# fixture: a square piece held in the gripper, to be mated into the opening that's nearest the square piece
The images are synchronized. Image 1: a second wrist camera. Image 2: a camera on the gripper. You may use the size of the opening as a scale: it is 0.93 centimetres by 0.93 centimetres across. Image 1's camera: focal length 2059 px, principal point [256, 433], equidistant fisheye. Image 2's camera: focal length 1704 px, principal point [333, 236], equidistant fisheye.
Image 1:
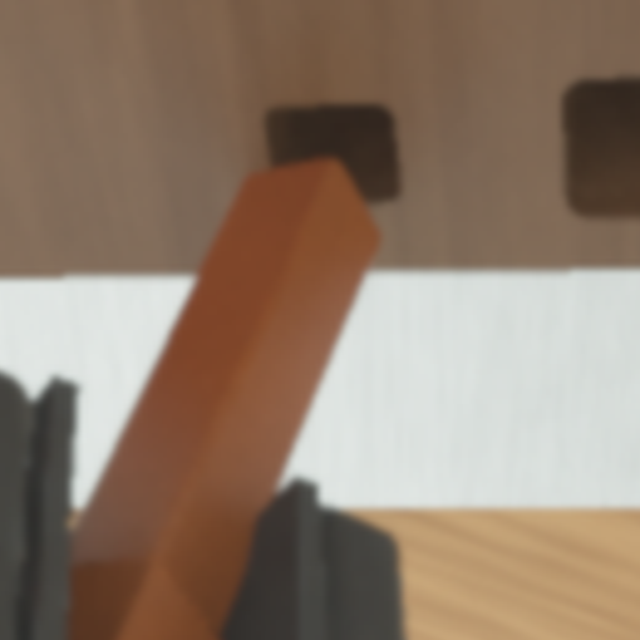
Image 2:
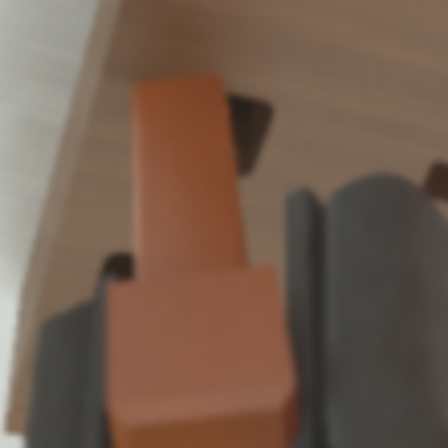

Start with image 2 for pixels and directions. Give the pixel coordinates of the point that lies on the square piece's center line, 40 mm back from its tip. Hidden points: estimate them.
[202, 360]
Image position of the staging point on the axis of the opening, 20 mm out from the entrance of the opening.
[215, 276]
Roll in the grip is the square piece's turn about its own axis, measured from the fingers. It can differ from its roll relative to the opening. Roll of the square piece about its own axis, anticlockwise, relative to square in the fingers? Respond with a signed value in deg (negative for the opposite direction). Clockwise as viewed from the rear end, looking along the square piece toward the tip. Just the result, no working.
-27
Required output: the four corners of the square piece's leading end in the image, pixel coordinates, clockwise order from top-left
[130, 83], [222, 72], [231, 154], [141, 165]
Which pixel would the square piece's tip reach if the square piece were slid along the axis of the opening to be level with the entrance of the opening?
[182, 108]
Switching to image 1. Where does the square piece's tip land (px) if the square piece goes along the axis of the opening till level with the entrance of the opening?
[314, 194]
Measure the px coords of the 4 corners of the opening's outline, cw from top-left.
[260, 106], [393, 102], [404, 202], [277, 205]
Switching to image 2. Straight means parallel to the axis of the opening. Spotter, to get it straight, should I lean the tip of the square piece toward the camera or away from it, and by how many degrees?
Toward the camera, 12°
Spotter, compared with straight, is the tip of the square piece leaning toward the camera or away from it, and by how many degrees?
Away from the camera, 12°
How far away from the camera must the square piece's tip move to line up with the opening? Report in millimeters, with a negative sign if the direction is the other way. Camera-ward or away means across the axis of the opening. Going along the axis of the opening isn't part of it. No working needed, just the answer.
2.6
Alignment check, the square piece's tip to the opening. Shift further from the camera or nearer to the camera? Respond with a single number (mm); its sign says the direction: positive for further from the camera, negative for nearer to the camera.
2.6
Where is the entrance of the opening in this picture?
[215, 132]
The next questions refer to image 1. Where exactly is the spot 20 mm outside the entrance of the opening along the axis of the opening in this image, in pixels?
[306, 357]
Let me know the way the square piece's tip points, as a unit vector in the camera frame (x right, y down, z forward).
[0.32, -0.73, 0.61]
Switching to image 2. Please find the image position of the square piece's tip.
[181, 119]
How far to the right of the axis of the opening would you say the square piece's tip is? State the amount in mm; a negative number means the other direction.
-3.1
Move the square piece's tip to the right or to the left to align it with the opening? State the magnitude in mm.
Right, 3.1 mm
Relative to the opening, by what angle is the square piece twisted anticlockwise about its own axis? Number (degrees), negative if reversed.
21
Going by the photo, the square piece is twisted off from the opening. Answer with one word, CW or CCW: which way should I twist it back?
CW
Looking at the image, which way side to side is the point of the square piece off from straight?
Left
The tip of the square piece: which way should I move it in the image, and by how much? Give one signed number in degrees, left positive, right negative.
-3°
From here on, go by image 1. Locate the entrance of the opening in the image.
[333, 155]
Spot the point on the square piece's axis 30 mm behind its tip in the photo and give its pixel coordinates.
[169, 525]
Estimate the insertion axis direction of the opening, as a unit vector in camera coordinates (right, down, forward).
[0.11, -0.74, 0.66]
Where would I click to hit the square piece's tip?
[312, 209]
